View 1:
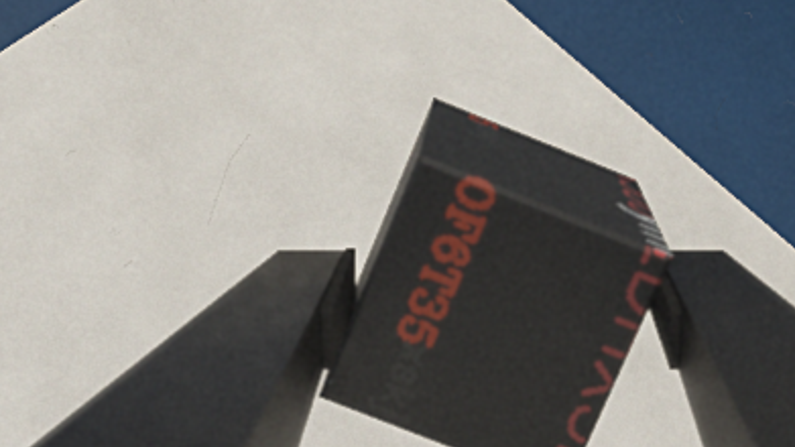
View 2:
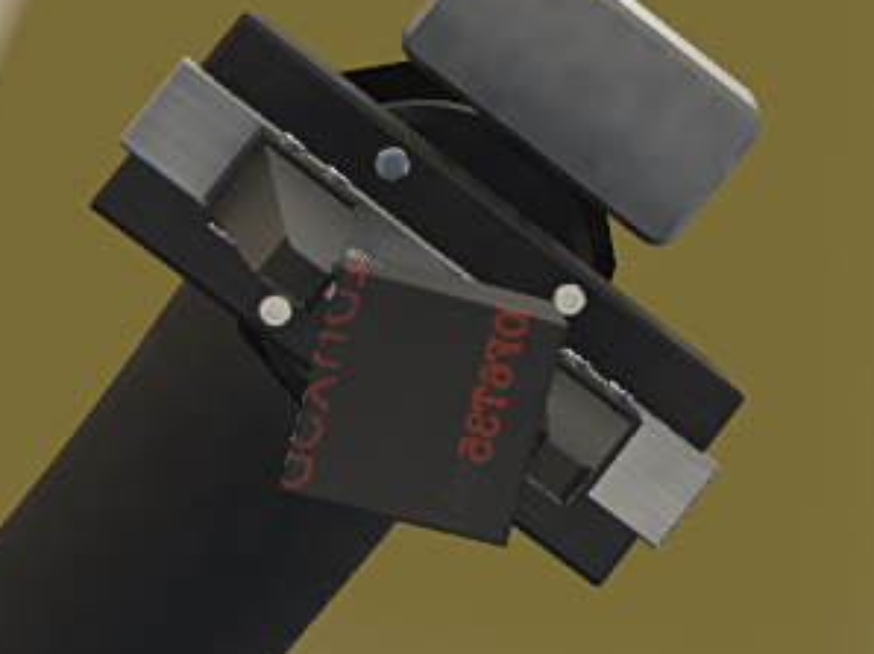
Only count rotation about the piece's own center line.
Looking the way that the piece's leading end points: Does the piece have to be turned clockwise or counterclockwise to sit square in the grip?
Counterclockwise

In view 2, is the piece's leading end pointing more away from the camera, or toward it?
Toward

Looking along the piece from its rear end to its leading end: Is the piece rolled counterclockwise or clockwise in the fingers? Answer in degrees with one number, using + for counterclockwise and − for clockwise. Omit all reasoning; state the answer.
-23

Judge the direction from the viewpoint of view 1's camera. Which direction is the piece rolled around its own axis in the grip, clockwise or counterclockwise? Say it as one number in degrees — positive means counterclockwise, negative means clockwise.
-23

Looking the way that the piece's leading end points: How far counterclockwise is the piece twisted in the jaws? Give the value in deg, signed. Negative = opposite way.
-23
